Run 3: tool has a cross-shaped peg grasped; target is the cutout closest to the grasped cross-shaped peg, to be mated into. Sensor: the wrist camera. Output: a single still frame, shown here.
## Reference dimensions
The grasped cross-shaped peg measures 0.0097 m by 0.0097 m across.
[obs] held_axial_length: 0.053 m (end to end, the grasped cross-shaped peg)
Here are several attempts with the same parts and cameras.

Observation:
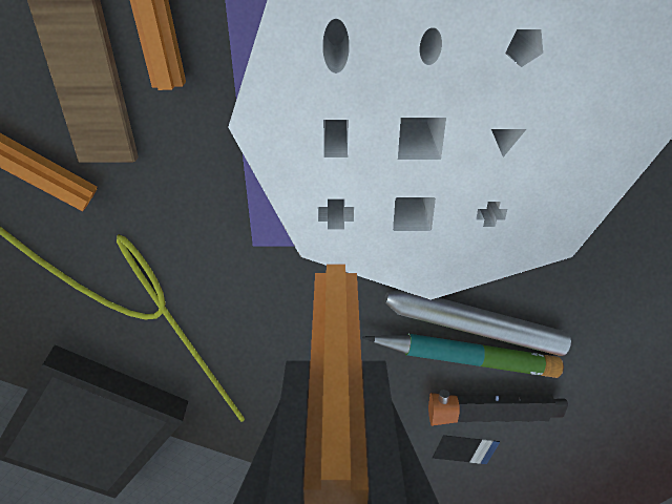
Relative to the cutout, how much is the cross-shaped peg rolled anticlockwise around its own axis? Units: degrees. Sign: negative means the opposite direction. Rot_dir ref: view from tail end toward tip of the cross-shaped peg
0

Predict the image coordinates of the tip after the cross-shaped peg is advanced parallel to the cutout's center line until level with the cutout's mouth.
(335, 214)

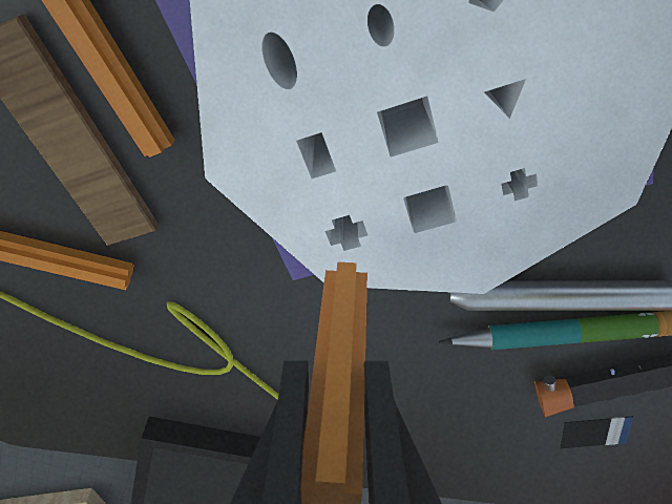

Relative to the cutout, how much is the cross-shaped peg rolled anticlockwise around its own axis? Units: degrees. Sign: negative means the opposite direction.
-20

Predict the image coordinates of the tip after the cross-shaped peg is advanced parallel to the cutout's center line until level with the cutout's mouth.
(345, 240)

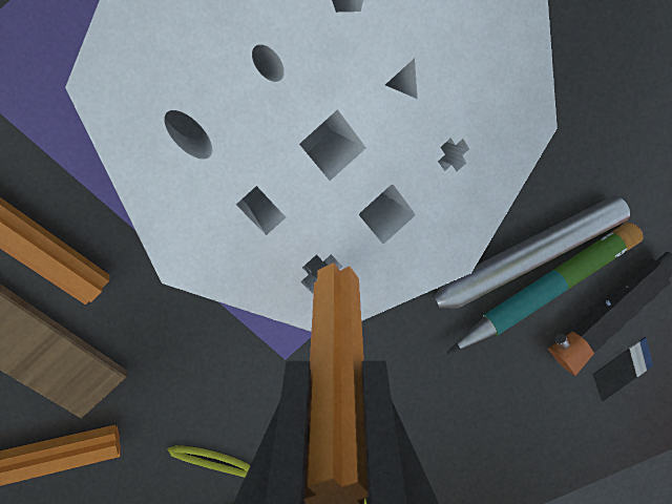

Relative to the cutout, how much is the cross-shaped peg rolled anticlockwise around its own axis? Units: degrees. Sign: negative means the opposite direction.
-6

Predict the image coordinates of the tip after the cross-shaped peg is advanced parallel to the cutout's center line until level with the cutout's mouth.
(327, 268)

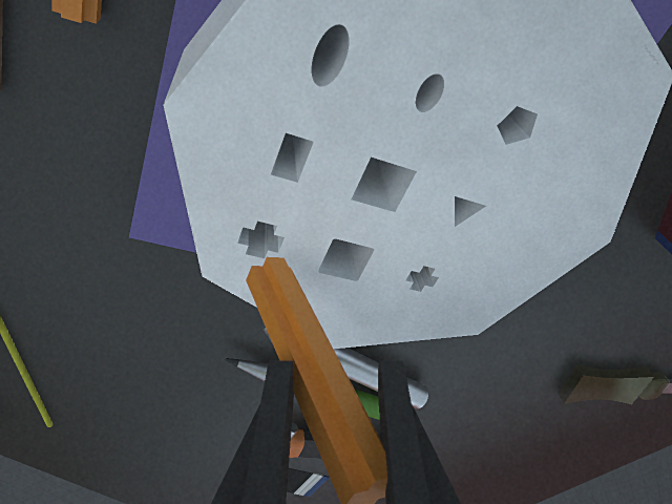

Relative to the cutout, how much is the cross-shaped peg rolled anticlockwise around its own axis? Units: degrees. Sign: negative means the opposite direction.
-2

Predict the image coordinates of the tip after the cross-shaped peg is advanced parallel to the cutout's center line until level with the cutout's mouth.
(267, 248)

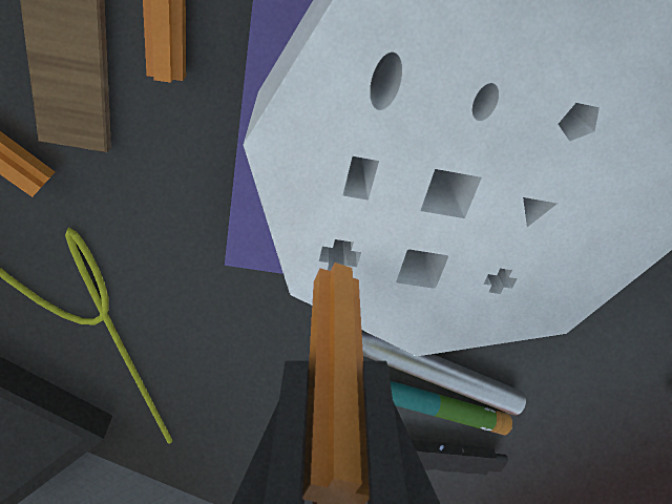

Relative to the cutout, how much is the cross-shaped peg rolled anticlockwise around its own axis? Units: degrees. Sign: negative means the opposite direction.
-9

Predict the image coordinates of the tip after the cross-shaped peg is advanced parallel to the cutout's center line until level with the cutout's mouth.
(334, 251)

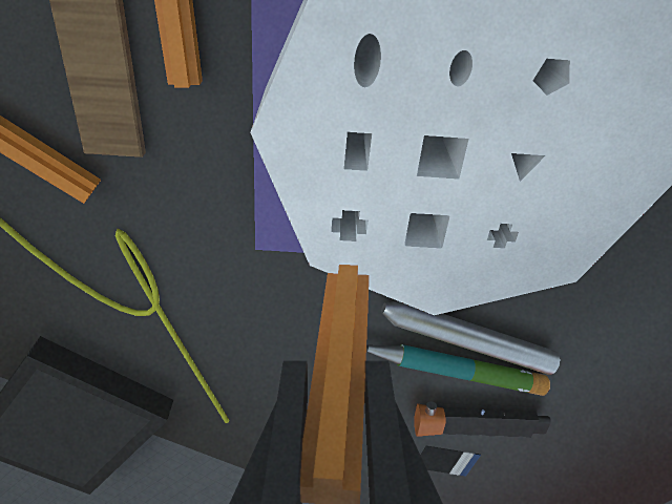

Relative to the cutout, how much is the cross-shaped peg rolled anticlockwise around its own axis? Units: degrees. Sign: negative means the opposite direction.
+4

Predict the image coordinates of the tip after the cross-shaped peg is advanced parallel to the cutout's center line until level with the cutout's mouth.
(346, 218)

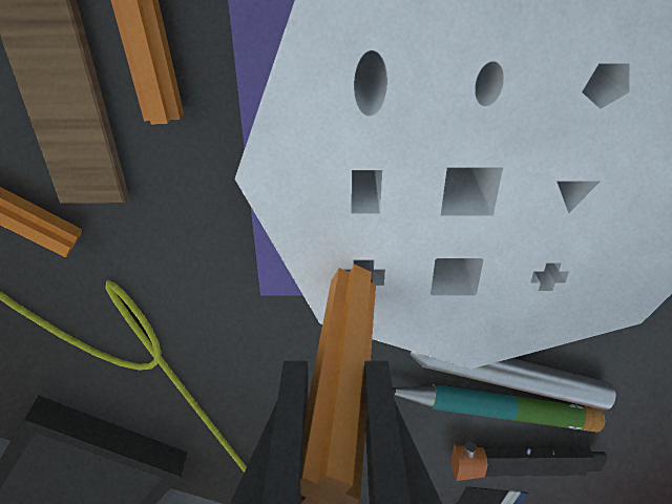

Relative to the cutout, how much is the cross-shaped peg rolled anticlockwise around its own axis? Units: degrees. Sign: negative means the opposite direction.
-26

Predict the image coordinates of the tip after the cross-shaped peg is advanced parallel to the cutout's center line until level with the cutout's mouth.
(353, 280)

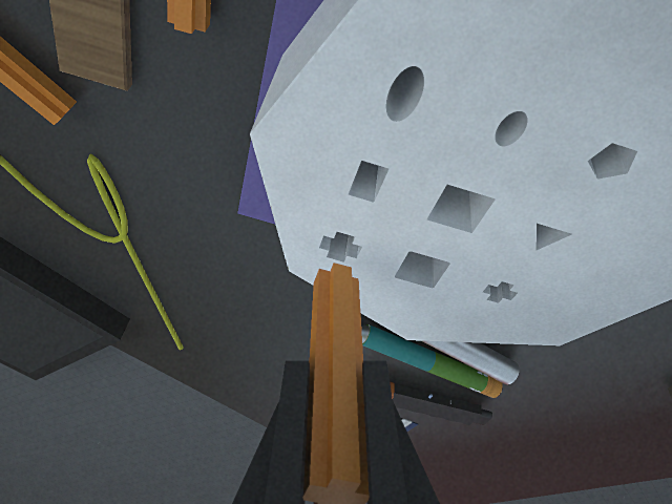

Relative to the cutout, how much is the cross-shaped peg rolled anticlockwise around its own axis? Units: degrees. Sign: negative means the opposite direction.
-2

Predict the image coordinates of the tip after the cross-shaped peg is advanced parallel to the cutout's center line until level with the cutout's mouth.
(342, 243)
